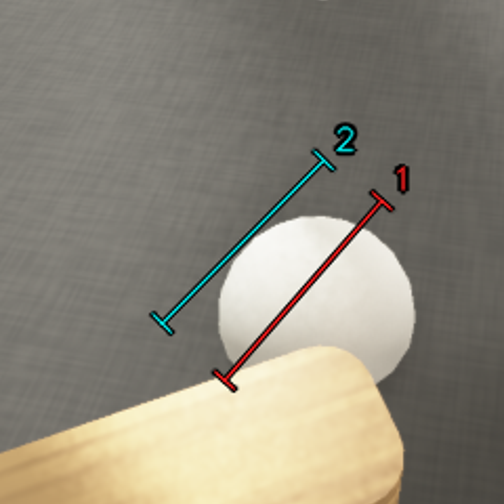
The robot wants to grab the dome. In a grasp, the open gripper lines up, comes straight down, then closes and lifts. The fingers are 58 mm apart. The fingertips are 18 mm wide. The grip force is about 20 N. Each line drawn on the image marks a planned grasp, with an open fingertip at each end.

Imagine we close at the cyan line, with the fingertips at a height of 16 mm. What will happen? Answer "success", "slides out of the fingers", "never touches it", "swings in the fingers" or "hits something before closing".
slides out of the fingers
